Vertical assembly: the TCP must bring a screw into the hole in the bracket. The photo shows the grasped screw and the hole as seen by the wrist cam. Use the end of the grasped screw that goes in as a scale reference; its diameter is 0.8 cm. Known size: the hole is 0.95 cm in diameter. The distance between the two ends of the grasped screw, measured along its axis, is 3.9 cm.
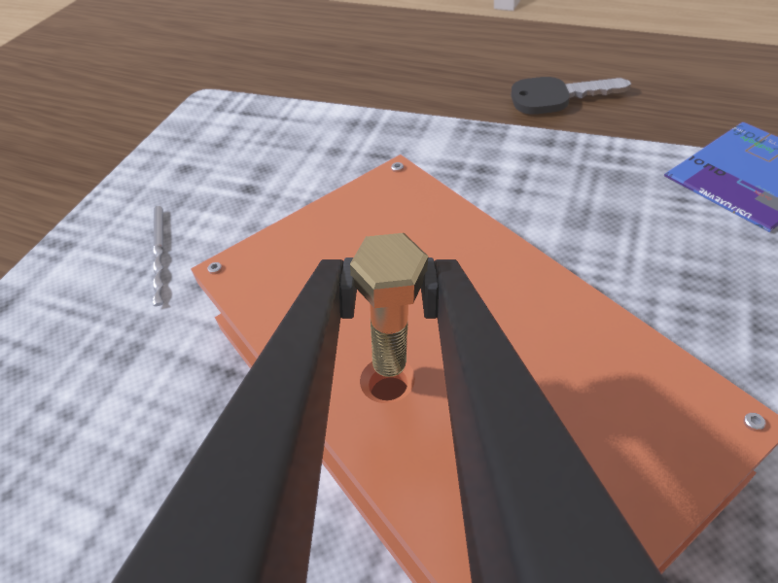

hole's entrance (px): (387, 379)
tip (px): (389, 362)
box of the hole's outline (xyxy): [367, 362, 407, 396]
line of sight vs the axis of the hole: 34 degrees
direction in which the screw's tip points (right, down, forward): [0.00, 0.59, 0.81]
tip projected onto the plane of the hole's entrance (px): (391, 377)
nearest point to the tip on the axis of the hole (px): (384, 364)
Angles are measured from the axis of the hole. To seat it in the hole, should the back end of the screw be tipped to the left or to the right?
left
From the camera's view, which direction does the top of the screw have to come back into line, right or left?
Left
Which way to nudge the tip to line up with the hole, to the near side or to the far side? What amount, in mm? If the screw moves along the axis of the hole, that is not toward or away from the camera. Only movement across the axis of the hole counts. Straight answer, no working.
0 mm
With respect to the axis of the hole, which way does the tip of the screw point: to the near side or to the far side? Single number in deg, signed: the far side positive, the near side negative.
6
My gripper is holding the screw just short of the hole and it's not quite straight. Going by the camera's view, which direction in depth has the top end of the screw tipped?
Toward the camera
